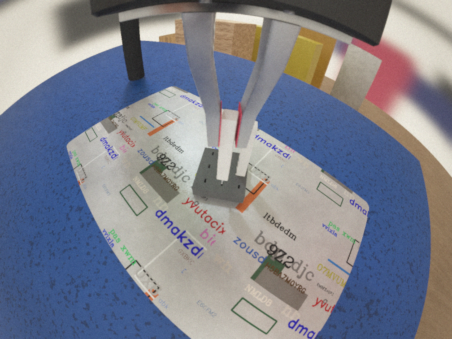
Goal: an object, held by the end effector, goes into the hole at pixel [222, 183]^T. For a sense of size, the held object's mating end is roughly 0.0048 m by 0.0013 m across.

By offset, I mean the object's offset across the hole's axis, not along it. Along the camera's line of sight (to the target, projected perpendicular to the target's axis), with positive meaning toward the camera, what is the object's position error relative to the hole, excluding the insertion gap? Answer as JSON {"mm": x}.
{"mm": 6.8}
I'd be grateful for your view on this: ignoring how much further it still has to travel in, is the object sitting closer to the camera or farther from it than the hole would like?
closer
